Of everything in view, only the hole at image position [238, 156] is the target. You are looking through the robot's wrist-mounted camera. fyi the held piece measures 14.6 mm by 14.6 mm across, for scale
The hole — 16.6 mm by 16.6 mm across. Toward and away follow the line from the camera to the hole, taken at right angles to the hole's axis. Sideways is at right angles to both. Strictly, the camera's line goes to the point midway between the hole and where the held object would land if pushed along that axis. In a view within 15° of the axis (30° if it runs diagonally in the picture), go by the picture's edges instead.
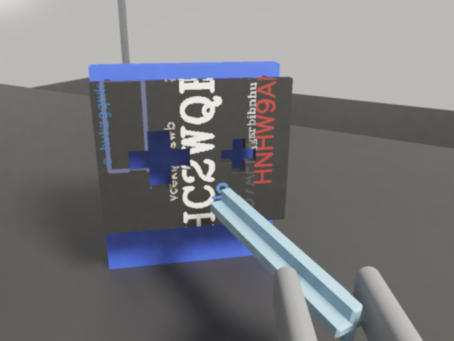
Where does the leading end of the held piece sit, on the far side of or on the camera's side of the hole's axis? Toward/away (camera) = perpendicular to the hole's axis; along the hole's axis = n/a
far side
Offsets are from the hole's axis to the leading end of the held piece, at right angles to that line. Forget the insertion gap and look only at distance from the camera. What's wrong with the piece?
Too far from the camera.
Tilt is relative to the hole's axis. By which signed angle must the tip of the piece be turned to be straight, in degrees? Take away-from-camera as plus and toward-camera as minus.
+16°
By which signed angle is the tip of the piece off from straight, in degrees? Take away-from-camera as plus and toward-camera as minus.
-16°
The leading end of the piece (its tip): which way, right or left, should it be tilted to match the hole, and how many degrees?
Right, 14°
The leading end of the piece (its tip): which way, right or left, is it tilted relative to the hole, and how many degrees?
Left, 14°
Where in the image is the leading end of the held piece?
(223, 202)
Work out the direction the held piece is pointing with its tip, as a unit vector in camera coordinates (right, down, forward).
[-0.51, -0.42, 0.75]
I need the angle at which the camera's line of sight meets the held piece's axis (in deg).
44°
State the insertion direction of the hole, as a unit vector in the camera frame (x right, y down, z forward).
[-0.19, -0.35, 0.92]
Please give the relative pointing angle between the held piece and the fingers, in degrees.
33°
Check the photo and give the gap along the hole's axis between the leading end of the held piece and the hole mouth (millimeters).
18 mm
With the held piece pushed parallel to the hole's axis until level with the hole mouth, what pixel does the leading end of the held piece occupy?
(217, 186)
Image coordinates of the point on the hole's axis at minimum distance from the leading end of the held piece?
(247, 169)
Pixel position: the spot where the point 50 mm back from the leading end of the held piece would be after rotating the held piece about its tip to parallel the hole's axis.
(249, 262)
